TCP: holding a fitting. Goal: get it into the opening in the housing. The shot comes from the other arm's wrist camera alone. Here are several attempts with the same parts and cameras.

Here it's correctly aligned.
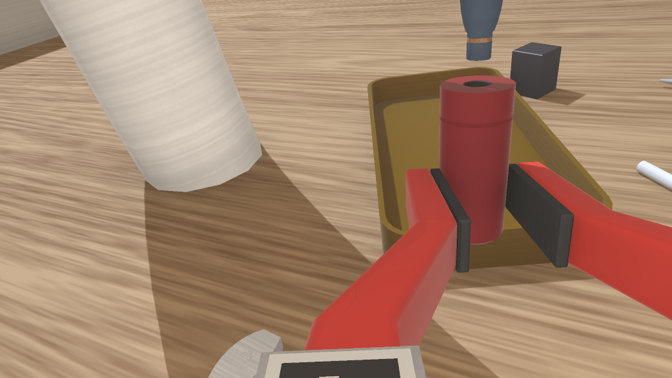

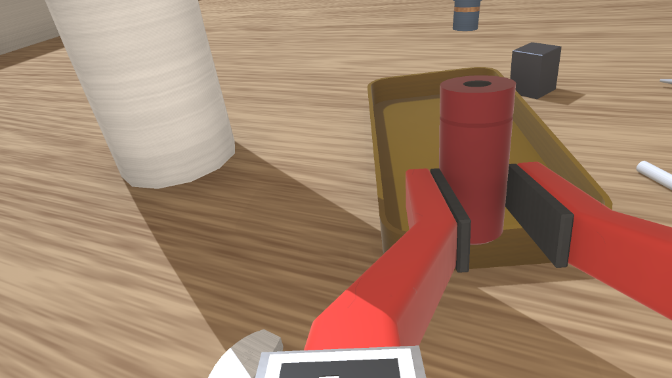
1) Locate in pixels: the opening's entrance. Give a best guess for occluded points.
[477, 83]

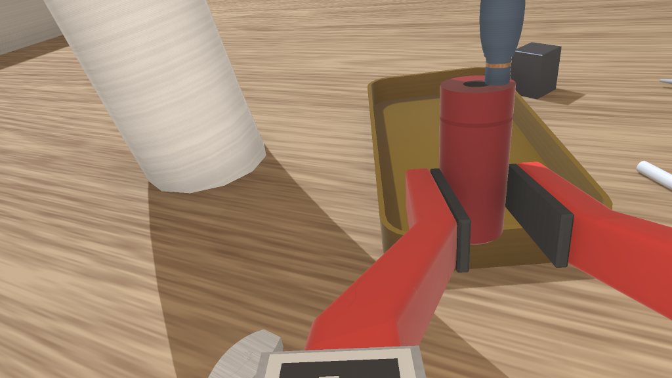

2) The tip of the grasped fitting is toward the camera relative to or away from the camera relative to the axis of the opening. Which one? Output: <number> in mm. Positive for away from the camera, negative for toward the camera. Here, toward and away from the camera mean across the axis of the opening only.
-0.1

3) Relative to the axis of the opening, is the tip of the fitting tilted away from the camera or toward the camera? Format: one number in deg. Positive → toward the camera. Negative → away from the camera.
0

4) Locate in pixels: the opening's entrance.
[477, 83]

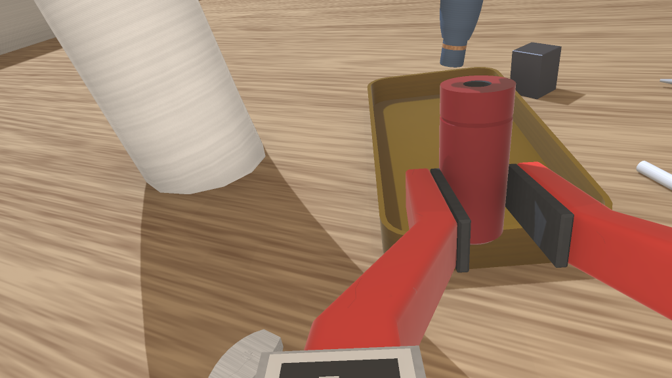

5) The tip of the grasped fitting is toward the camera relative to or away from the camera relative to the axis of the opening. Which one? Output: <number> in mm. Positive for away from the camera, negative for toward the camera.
0.9

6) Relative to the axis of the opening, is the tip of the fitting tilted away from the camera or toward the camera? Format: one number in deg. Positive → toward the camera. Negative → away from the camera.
-2

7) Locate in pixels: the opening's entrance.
[477, 83]

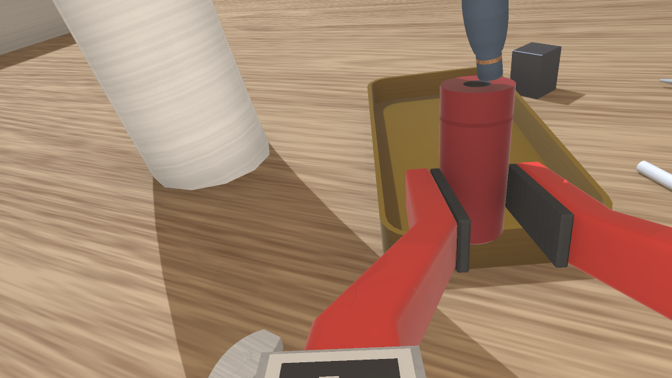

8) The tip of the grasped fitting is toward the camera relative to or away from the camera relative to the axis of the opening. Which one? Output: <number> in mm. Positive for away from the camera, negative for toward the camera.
-2.2

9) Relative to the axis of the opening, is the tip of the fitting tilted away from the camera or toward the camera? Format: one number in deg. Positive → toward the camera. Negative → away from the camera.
-9

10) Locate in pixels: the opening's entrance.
[477, 83]

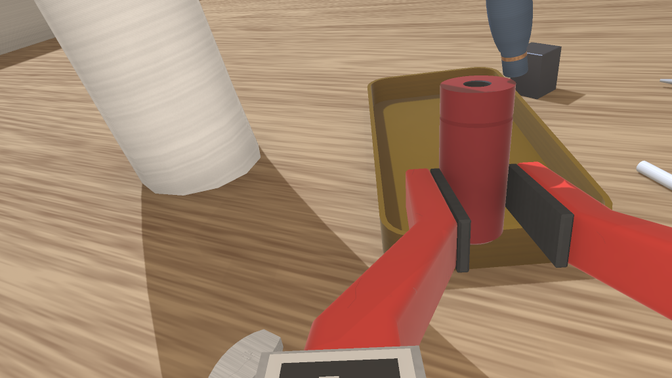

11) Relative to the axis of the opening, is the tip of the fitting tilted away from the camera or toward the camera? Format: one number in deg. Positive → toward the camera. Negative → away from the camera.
-11

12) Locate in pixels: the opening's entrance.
[477, 83]

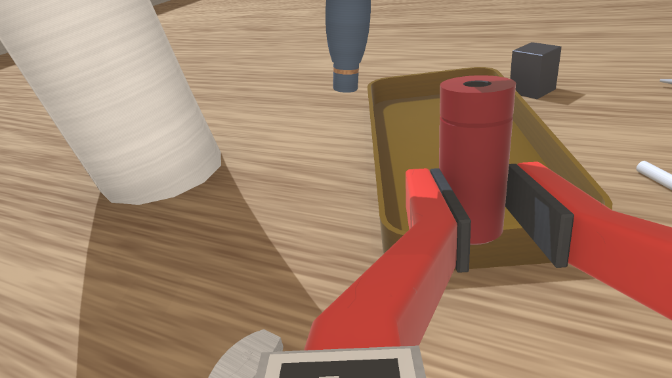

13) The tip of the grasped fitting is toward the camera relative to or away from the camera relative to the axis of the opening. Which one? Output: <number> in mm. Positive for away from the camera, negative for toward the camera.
-11.3

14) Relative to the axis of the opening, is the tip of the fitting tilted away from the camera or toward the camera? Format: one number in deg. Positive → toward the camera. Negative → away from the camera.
-1

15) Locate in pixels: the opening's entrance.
[477, 83]

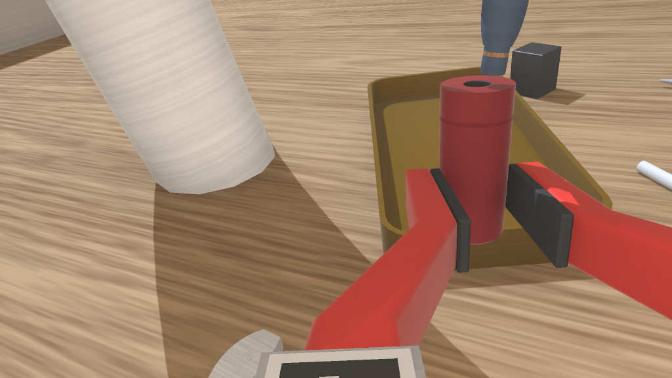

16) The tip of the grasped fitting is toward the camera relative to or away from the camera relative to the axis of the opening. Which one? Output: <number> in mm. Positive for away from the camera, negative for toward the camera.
-2.4

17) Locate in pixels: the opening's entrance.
[477, 83]
